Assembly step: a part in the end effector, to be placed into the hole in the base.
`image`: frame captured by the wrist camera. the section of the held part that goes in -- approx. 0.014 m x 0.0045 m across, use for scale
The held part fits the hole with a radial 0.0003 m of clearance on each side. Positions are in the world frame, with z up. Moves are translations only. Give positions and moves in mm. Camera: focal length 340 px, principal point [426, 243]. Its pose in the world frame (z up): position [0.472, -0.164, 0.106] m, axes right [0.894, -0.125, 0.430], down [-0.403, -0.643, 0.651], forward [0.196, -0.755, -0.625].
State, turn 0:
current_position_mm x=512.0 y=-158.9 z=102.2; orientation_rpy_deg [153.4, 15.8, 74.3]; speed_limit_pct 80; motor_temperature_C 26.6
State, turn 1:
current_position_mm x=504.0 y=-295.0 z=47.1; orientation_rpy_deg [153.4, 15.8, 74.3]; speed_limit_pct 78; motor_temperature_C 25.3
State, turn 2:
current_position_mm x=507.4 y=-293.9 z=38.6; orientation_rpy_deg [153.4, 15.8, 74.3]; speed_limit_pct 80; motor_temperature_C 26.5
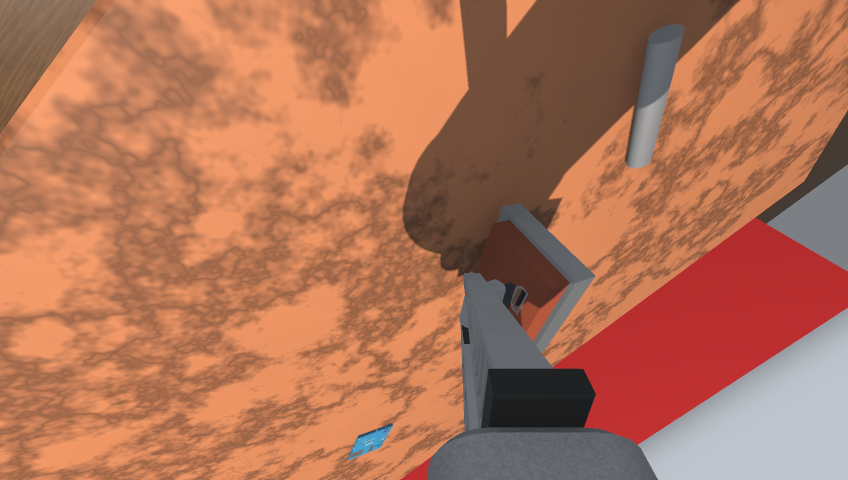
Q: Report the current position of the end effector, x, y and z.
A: x=507.4 y=-293.9 z=38.6
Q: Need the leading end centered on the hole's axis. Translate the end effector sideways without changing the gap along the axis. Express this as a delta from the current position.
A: x=-1.9 y=-6.8 z=-0.5
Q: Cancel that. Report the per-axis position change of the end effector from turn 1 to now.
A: x=3.4 y=1.1 z=-8.5
